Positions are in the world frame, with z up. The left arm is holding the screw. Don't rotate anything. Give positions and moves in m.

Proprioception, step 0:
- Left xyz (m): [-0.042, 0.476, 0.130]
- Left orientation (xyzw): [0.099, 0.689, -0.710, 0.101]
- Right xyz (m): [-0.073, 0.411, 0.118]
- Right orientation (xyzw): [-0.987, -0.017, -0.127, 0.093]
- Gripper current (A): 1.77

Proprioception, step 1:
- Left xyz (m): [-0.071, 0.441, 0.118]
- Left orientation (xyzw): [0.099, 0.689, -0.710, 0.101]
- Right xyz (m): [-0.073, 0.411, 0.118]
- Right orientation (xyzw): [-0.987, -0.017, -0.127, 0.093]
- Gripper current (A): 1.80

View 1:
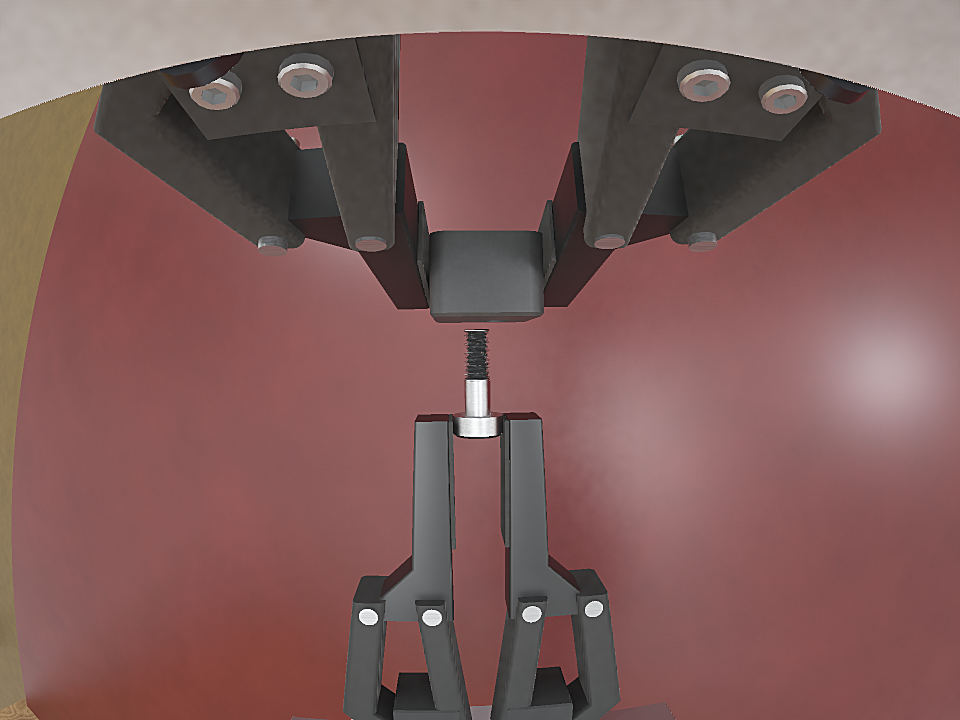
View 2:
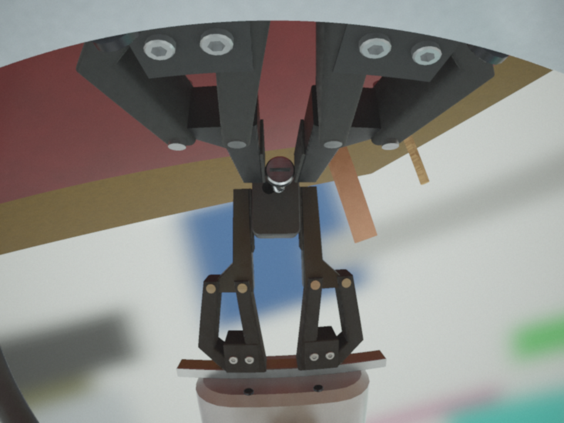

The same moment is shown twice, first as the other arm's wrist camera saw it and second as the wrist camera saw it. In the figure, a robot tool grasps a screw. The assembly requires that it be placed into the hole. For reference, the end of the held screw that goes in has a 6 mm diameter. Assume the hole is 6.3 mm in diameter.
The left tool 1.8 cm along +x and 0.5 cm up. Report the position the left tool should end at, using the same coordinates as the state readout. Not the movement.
[-0.053, 0.441, 0.123]
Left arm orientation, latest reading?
[0.099, 0.689, -0.710, 0.101]
